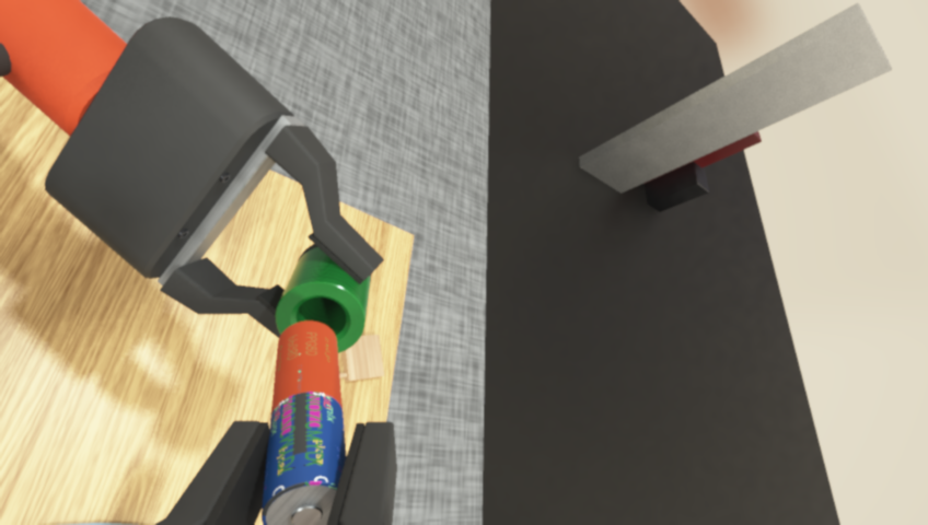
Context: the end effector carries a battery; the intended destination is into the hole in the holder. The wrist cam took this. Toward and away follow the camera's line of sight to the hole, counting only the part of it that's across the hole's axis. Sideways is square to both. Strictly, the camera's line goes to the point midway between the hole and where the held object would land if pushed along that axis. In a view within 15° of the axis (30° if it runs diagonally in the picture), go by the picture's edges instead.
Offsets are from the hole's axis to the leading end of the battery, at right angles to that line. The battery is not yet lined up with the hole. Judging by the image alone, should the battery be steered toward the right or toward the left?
Toward the right

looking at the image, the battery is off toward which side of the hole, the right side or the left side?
the left side

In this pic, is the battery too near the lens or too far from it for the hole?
Too near

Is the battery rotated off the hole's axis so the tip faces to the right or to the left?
Left

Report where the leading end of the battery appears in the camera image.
(307, 344)

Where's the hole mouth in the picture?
(320, 320)

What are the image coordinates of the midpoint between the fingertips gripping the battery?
(316, 446)

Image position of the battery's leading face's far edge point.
(301, 366)

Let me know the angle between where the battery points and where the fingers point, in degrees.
17°

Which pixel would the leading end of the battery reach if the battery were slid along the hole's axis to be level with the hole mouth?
(320, 301)
